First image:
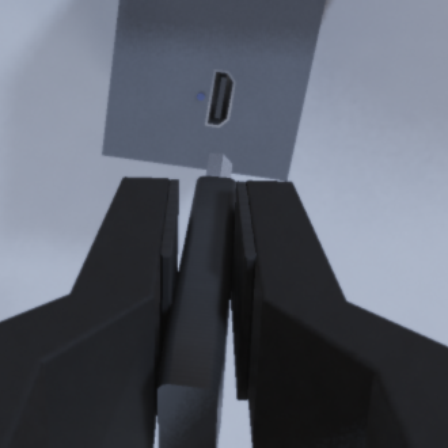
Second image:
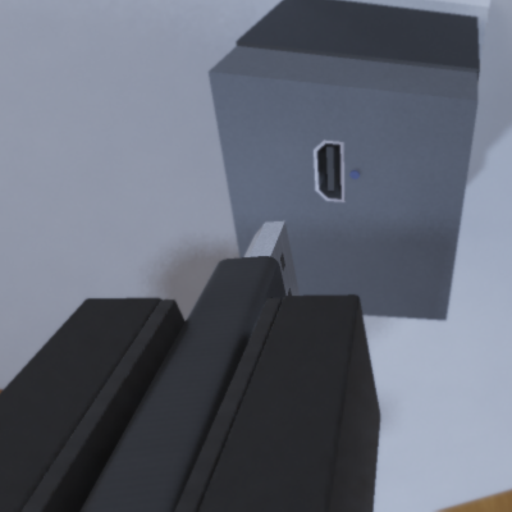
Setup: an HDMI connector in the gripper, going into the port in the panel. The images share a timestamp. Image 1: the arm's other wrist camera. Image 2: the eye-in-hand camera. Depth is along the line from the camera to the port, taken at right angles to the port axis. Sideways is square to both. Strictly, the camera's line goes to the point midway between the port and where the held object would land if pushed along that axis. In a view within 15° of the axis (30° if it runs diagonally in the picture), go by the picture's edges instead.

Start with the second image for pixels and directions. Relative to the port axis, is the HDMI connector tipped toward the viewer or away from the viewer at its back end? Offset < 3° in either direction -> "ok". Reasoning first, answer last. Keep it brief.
If it were straight, the HDMI connector would be seen about 50° from end-on
It's seen about 41° from end-on
Its back end leans 50 - 41 = 9° toward the viewer, so its leading end points away from the viewer
Answer: toward
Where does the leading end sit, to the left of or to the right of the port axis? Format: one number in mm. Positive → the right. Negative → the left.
-2.1
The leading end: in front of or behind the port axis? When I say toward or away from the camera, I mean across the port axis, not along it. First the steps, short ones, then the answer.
The second image: leading end at (277, 260), port at (329, 171)
The first image: leading end at (220, 182), port at (220, 99)
Let g be the gap along the axis, d the offset away from the second image's camera, and s the offset to the right in the second image
s ≈ -2.1 mm
In the second image it looks 14.6 mm out along the axis: 0.63 g + 0.78 d + 0.01 s = 14.6
In the first image it looks 16.6 mm out along the axis: 0.36 g - 0.78 d - 0.51 s = 16.6
Solving: g = 30.5 mm, d = -5.9 mm
Answer: in front
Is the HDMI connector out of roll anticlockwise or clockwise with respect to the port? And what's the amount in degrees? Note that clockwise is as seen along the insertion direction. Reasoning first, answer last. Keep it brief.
Across its leading end, its midline runs from (261, 262) to (293, 259)
Matched to the port, that would run from (261, 260) to (293, 260)
So it's rolled about 7° anticlockwise
Answer: anticlockwise, 7°
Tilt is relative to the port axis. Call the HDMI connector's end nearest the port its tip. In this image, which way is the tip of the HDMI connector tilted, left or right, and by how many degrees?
Left, 2 degrees
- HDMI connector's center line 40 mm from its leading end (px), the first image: (194, 372)
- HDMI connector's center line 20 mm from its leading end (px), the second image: (231, 379)
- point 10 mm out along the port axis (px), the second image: (316, 203)
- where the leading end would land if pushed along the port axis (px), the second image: (328, 146)
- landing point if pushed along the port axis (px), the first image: (217, 121)
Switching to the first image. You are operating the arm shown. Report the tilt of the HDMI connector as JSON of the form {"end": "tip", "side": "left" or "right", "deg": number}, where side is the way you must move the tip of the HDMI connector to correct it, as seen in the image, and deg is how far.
{"end": "tip", "side": "left", "deg": 6}
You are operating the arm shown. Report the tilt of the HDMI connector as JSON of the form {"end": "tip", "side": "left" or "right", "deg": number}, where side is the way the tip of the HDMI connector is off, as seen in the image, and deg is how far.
{"end": "tip", "side": "right", "deg": 6}
